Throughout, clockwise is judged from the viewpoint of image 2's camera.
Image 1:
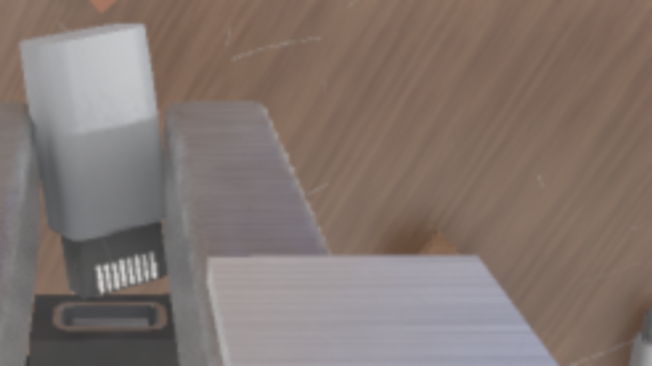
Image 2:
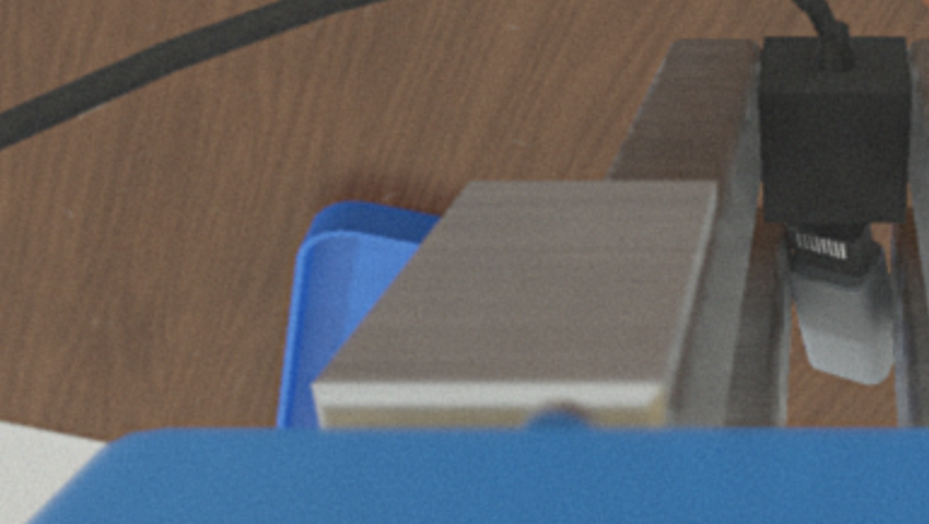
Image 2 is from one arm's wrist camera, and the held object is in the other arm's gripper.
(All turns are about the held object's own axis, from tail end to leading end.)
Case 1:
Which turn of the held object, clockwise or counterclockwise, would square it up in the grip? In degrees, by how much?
25 deg counterclockwise
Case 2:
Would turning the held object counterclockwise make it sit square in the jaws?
Yes
